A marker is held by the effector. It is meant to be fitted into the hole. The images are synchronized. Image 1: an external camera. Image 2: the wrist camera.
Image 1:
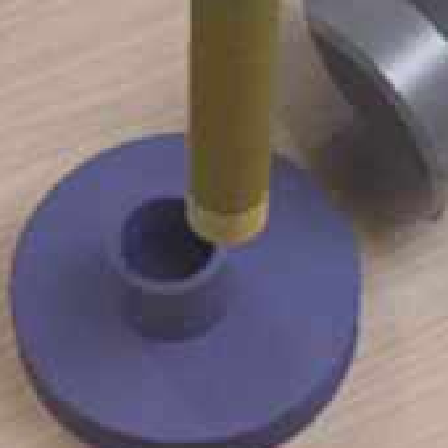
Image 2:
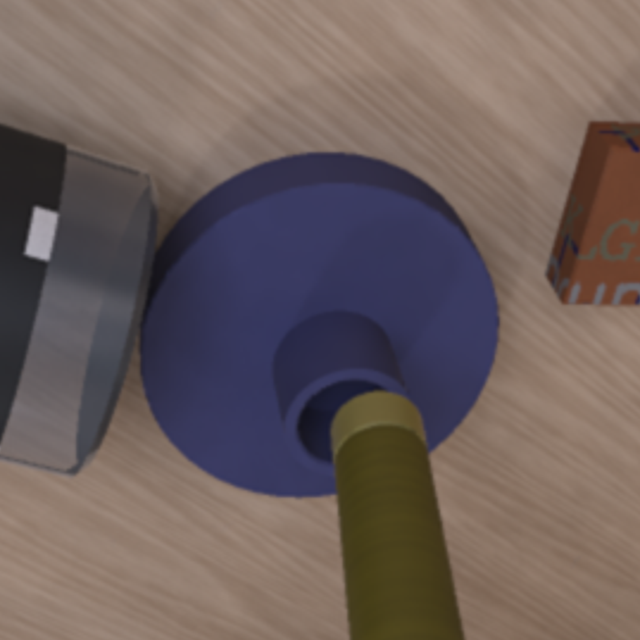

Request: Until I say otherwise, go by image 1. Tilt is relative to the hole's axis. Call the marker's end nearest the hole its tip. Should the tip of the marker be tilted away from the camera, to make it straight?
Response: Yes

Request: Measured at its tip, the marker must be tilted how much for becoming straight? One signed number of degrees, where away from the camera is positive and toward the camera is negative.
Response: +4.6°

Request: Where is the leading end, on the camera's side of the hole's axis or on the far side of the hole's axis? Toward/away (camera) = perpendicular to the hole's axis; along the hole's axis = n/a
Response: Camera's side

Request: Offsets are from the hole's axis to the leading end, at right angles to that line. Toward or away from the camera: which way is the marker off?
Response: Toward the camera
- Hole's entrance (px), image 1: (167, 238)
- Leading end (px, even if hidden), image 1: (226, 214)
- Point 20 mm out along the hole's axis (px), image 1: (163, 190)
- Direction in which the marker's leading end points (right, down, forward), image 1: [-0.04, 0.50, 0.86]
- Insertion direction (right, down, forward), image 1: [0.01, 0.43, 0.90]
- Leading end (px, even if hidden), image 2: (376, 426)
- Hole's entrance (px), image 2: (348, 424)
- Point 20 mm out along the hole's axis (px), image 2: (365, 485)
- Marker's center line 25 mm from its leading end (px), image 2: (388, 514)
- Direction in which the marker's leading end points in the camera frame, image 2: [0.04, -0.68, 0.73]
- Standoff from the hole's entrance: 21.6 mm
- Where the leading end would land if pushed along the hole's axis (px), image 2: (356, 362)
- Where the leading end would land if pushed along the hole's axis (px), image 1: (228, 265)

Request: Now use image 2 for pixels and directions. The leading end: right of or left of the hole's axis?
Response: Right
